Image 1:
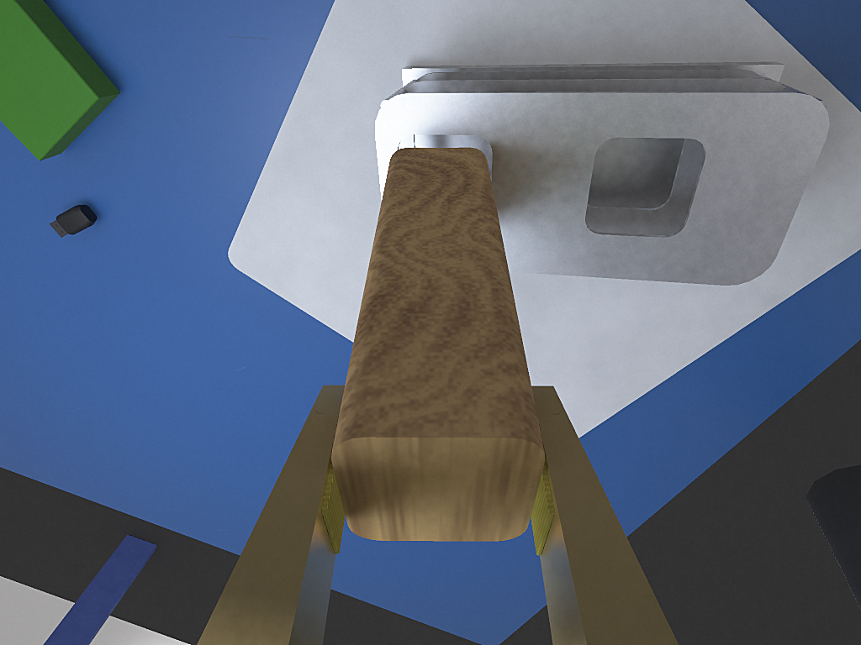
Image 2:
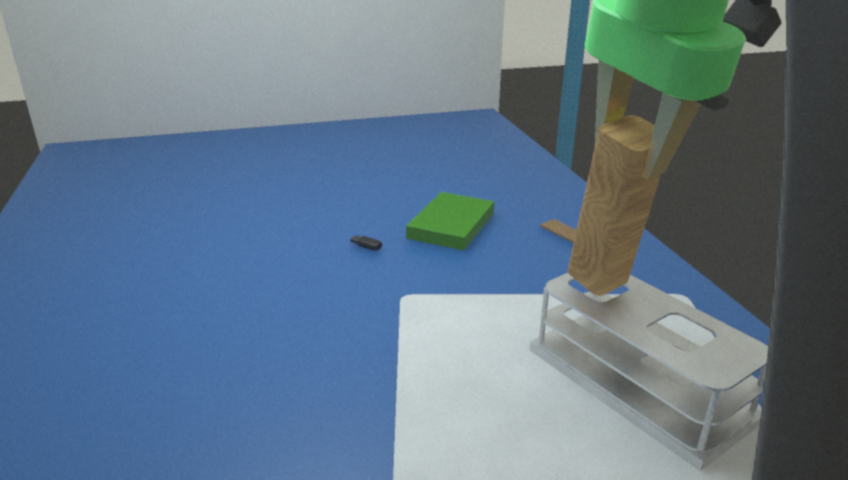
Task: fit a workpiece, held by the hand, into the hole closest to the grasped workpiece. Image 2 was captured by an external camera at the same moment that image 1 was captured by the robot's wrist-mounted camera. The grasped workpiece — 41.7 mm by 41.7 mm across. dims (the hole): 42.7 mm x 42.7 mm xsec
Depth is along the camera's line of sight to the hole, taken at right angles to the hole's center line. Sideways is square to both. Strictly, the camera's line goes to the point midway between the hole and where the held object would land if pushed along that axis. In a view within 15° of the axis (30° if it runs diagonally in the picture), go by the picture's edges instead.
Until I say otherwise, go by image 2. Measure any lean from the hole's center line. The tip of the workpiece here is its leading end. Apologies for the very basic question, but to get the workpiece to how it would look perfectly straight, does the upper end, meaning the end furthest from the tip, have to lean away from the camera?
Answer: Yes
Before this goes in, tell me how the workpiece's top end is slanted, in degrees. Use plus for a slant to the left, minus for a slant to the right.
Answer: -5°
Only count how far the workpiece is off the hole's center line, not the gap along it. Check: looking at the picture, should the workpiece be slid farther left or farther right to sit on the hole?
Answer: Farther right
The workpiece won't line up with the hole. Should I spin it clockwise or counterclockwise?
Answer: Spin it 2° counterclockwise.
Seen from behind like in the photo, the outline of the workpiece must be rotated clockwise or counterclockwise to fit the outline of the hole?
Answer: counterclockwise
